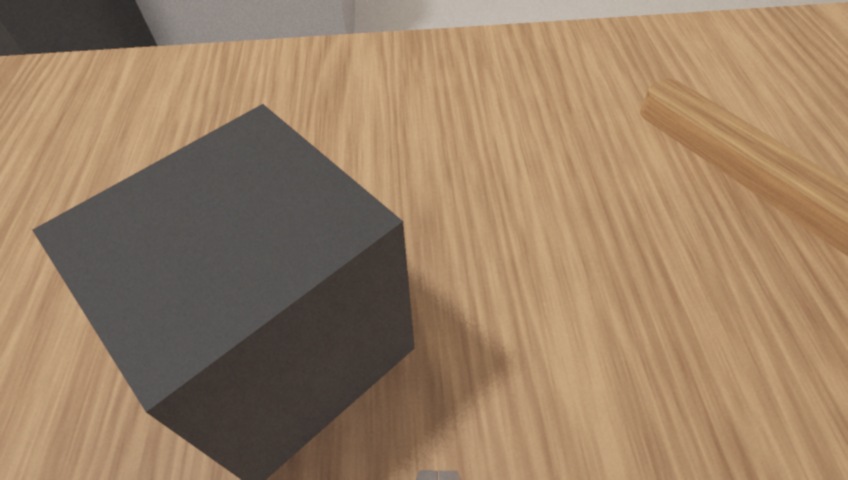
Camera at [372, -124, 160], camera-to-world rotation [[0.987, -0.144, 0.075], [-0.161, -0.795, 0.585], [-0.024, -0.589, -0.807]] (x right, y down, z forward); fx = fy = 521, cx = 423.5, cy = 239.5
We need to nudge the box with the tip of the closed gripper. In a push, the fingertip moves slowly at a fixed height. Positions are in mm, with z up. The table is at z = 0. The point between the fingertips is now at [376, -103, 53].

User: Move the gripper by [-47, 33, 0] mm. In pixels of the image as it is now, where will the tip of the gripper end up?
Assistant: [204, 359]

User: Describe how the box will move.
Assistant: It slides, and turns clockwise by about 15° (seen from above).

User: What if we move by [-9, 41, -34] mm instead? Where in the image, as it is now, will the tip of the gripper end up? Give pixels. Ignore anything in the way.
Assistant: [384, 360]

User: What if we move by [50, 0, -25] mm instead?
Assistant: [646, 464]
